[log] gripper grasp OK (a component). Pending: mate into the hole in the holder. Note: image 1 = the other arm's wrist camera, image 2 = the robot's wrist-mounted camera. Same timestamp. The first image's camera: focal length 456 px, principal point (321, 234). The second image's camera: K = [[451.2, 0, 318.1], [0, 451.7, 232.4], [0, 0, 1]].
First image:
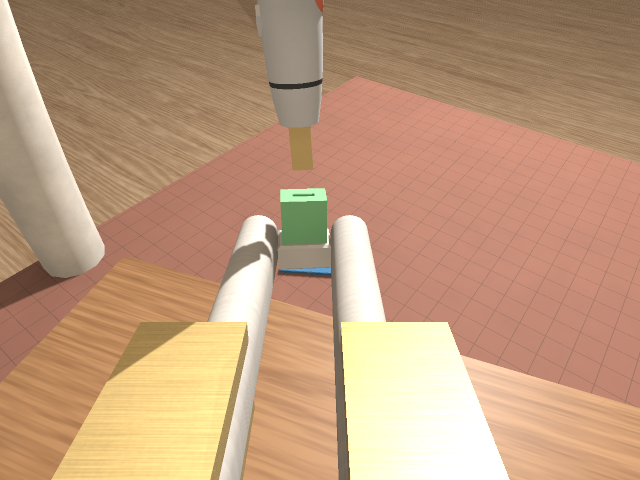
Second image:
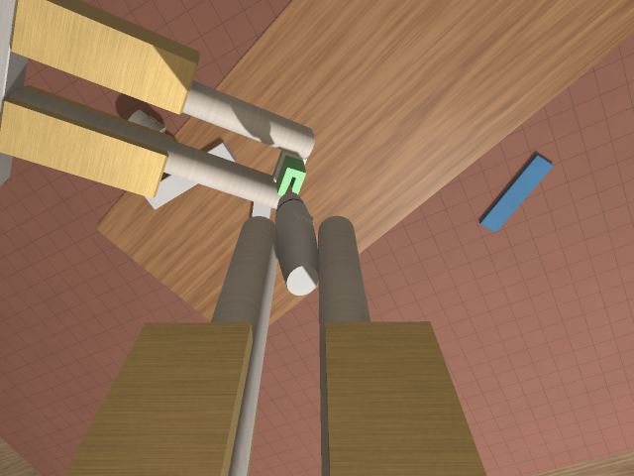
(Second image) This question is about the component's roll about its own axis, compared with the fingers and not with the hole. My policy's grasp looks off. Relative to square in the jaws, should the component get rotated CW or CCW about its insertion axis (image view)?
CCW
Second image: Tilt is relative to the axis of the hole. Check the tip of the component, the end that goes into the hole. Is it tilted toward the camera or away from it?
Away from it
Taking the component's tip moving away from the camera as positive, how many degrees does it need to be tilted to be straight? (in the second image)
-3°
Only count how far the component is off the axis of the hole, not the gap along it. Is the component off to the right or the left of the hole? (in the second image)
It's off to the left.
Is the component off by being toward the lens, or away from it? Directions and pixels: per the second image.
Toward the lens, 1 mm.
